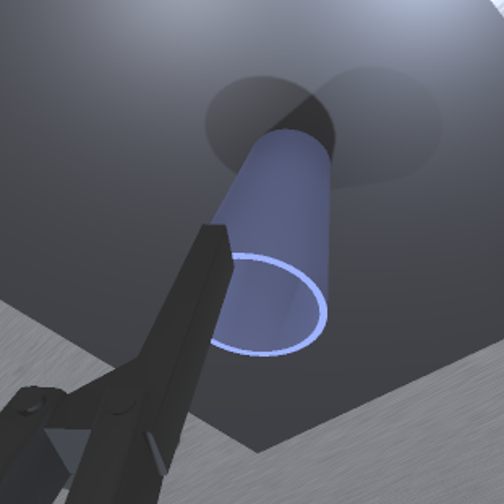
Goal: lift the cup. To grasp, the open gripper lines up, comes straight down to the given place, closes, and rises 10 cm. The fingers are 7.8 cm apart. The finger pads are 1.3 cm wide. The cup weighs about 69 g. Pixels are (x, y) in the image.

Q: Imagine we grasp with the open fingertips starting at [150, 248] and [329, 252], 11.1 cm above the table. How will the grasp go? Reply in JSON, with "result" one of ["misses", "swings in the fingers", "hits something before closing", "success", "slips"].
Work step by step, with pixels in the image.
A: Way in: clear.
The fingers overlap it by 0.3 cm from their tips.
They meet a corner or a slope.
That's too steep for friction to hold.
Answer: {"result": "slips"}
